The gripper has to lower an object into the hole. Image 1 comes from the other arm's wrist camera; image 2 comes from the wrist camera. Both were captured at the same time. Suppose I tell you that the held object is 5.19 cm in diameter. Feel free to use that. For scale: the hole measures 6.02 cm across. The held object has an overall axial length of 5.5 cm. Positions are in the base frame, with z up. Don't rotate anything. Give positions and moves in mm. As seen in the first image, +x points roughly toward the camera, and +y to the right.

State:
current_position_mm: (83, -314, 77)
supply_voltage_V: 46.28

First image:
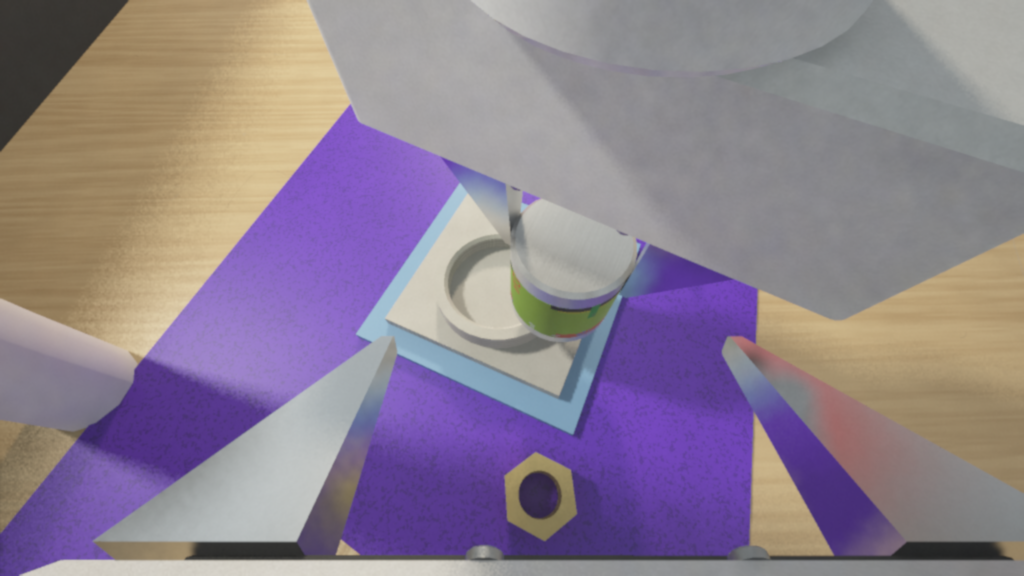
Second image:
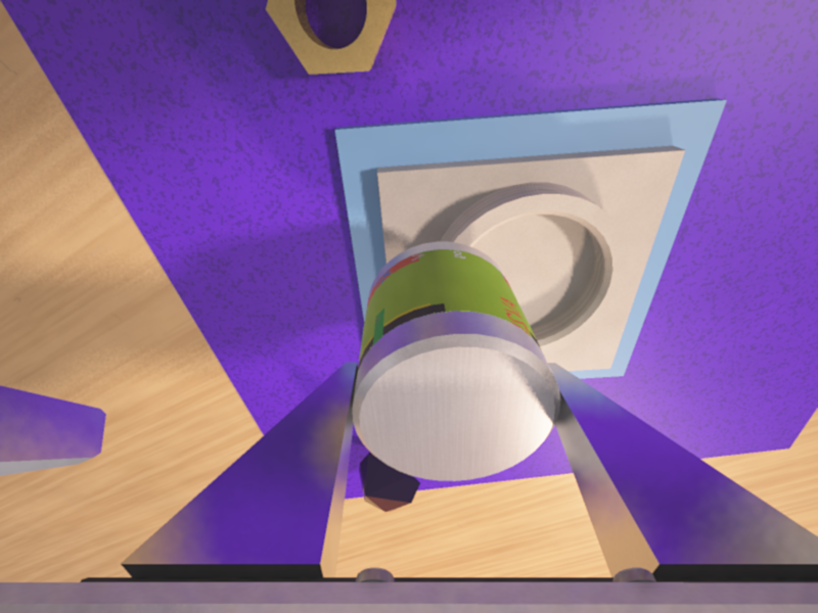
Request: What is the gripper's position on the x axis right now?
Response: 83 mm
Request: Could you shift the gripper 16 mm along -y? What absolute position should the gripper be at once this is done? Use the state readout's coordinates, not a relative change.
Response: (83, -330, 77)
